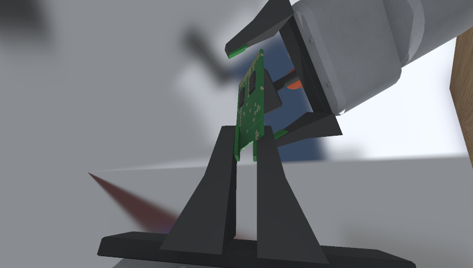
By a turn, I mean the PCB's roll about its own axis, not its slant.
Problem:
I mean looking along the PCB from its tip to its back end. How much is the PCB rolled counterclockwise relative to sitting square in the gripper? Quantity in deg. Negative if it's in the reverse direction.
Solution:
26
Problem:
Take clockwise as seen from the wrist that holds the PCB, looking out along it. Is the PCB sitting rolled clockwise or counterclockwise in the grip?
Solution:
clockwise
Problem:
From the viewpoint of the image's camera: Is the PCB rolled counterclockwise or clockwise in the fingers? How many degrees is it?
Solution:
26° clockwise
